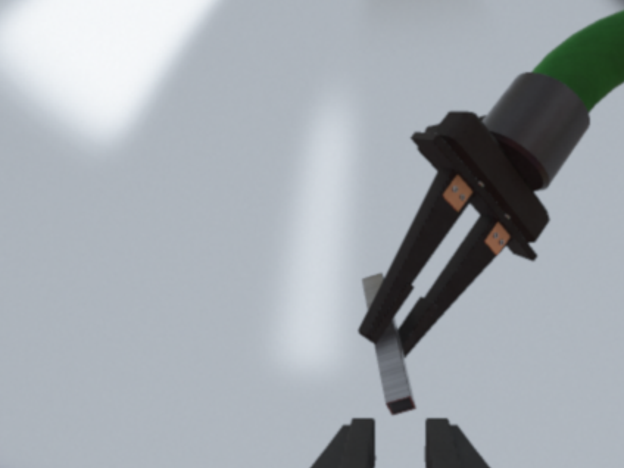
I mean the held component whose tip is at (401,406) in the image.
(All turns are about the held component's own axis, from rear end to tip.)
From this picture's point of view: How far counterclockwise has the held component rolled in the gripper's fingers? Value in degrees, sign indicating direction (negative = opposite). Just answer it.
-24
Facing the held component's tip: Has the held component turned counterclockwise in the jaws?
no
